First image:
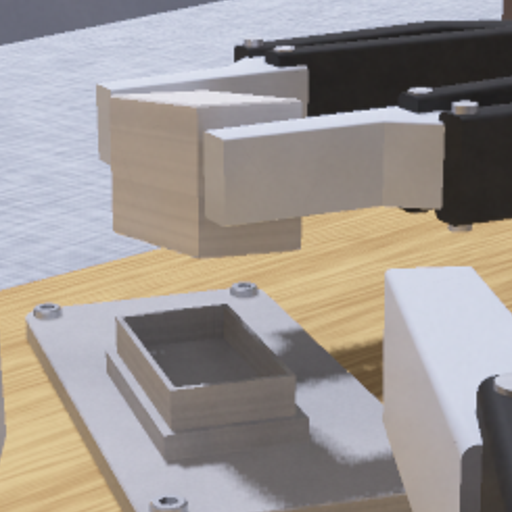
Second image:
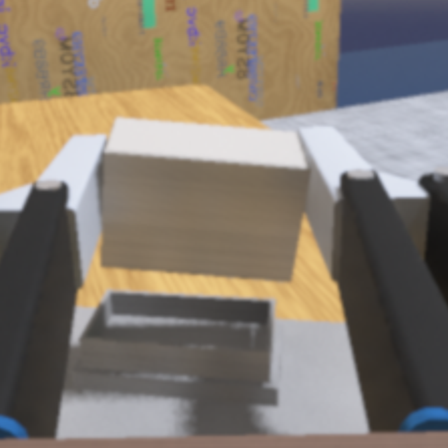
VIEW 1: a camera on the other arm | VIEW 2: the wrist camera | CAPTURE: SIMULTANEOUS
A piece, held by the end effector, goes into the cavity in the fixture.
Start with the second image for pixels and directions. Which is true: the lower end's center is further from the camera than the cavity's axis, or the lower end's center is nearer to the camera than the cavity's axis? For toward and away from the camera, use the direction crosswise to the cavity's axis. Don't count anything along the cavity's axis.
Nearer
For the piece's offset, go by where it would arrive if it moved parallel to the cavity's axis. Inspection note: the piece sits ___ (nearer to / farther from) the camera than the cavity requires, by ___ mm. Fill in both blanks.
Nearer to, 3.1 mm
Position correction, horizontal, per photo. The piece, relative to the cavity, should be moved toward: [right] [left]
Left
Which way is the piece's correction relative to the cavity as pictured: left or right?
Left
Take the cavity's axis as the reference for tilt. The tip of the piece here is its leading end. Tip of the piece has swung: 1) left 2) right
1
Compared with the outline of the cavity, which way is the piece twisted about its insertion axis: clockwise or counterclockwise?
It's twisted counterclockwise.
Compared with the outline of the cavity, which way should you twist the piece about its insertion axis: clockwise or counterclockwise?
Twist it clockwise.
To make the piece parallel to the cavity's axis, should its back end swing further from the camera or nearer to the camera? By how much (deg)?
4° further
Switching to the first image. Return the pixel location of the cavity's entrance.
[200, 344]
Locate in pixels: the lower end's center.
[202, 241]
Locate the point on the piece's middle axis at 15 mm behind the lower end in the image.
[201, 166]
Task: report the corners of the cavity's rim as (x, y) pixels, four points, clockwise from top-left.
[122, 317], [223, 305], [287, 374], [174, 387]
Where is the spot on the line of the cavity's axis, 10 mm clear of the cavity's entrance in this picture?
[199, 297]
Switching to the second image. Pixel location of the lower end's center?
[195, 252]
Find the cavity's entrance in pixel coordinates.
[181, 318]
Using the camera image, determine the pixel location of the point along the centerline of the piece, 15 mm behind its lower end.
[201, 195]
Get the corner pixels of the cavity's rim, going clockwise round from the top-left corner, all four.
[110, 291], [270, 300], [265, 349], [84, 336]
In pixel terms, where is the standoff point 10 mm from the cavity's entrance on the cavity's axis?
[179, 283]
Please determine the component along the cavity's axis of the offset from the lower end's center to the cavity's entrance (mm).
20.0
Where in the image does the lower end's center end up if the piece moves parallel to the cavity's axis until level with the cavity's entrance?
[198, 324]
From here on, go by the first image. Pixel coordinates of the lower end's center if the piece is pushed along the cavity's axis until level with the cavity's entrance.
[204, 335]
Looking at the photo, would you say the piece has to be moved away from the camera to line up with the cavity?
No
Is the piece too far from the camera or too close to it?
Too far from the camera, by 5.3 mm.
